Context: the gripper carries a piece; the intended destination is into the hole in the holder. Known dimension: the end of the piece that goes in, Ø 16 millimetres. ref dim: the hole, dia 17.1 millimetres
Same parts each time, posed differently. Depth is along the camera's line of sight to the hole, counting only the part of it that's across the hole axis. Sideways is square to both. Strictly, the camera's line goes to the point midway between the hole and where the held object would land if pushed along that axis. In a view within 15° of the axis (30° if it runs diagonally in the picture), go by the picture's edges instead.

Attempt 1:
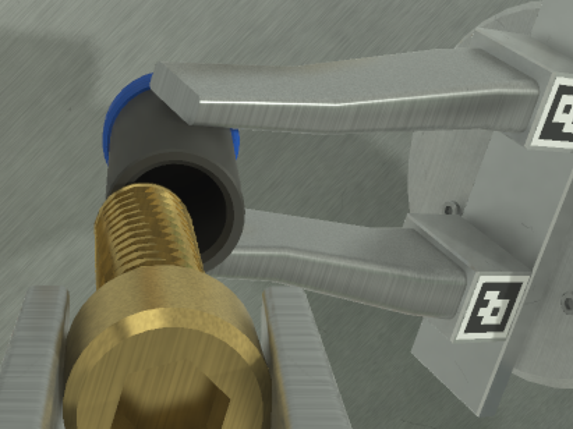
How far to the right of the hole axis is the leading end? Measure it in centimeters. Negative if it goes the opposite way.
-0.5
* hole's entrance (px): (174, 215)
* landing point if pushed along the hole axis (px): (142, 224)

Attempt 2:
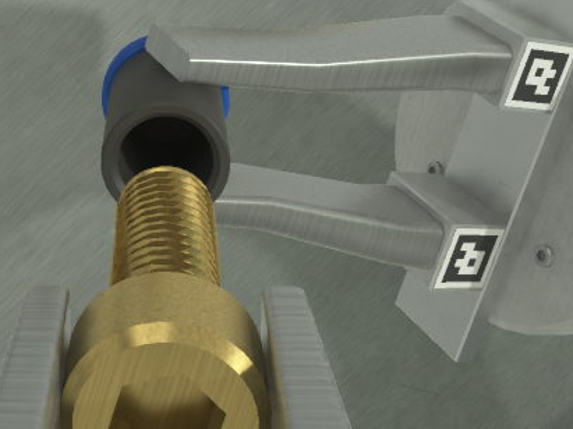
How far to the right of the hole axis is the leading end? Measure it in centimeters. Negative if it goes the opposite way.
0.0
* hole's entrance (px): (165, 163)
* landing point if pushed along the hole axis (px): (165, 163)

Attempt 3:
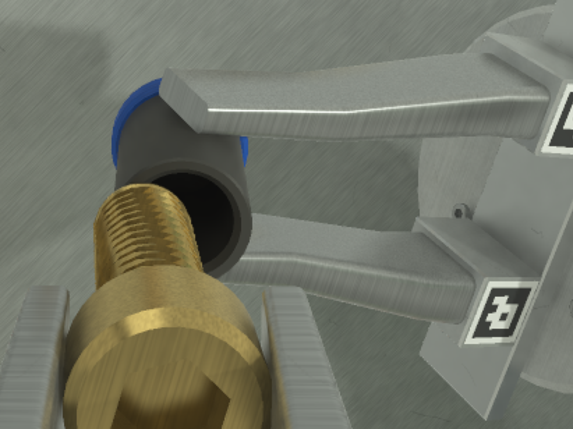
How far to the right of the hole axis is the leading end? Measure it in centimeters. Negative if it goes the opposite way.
-0.7
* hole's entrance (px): (182, 224)
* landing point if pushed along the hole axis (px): (141, 224)

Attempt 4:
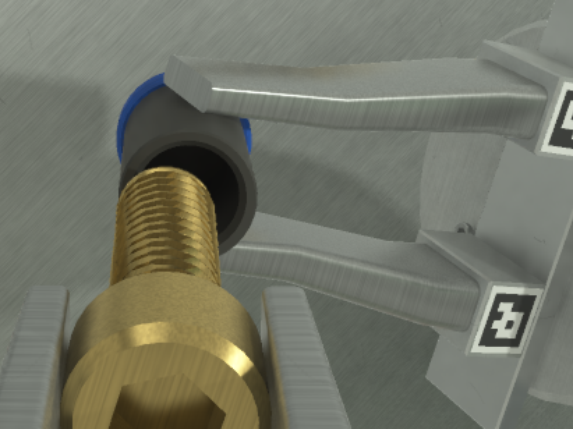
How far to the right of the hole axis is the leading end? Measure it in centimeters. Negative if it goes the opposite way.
-0.4
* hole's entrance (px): (188, 197)
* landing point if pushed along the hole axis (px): (165, 201)

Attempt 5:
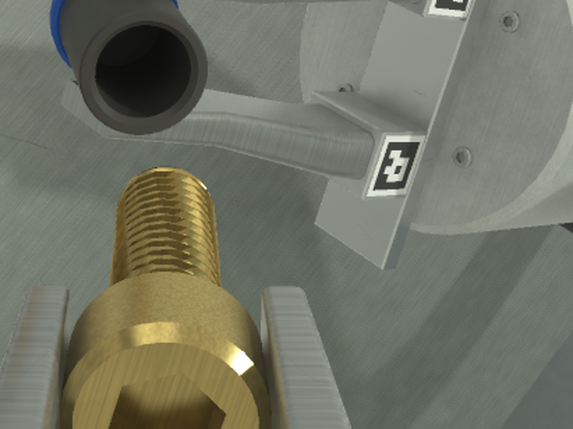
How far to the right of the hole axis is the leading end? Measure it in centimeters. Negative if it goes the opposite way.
-0.7
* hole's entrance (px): (144, 74)
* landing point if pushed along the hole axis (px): (144, 161)

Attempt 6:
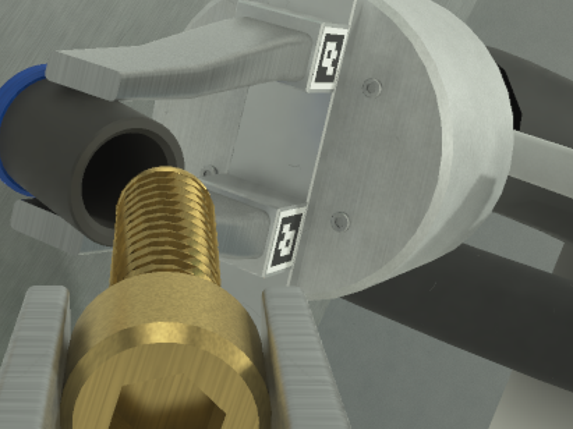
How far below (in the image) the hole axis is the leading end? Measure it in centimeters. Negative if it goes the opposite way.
0.0
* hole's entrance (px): (129, 183)
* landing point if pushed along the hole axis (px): (126, 184)
